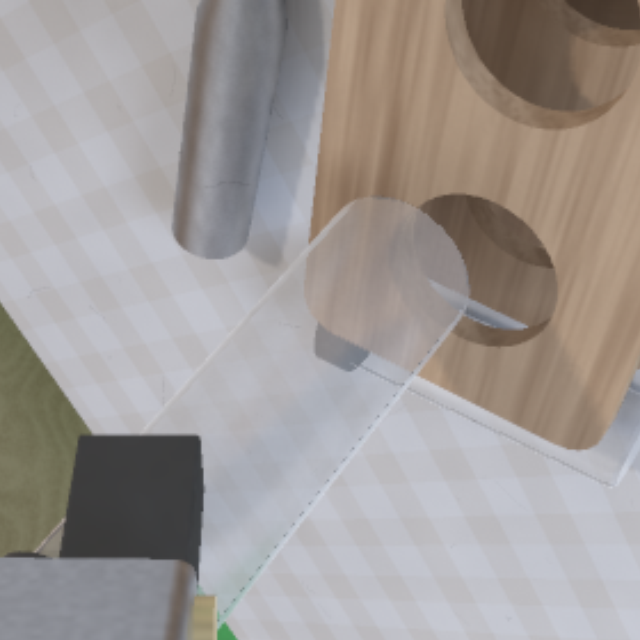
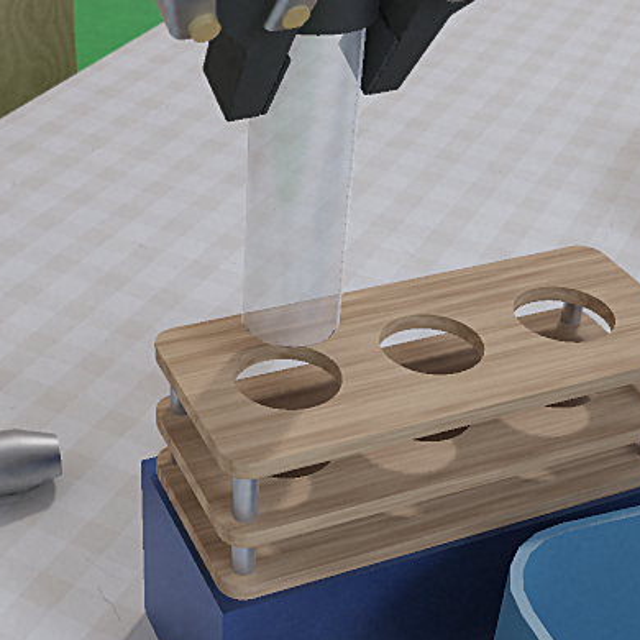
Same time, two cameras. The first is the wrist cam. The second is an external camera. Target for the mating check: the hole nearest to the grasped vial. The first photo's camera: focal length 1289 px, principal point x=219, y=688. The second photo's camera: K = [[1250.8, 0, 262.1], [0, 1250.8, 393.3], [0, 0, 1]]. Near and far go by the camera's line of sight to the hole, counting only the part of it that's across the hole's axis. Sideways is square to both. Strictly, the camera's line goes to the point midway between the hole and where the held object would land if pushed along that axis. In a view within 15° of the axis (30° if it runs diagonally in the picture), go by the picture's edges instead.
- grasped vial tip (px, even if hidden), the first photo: x=400, y=264
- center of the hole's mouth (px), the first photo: x=476, y=273
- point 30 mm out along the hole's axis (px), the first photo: x=356, y=425
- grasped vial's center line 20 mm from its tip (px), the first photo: x=316, y=365
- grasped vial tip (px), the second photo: x=290, y=322
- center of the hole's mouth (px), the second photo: x=287, y=376
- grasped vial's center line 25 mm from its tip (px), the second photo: x=296, y=214
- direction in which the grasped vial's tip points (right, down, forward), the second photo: [-0.04, 0.80, 0.60]
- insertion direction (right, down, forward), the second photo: [-0.04, 0.80, 0.60]
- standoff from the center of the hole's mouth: 8 mm
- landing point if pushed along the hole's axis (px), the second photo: x=288, y=353
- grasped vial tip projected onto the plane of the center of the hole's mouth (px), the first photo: x=430, y=229
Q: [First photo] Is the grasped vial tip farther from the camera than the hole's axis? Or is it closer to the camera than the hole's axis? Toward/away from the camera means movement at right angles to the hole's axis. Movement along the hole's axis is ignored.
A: closer
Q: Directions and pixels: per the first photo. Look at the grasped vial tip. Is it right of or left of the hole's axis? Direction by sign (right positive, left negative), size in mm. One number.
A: -8
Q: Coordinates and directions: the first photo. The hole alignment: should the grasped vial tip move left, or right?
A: right
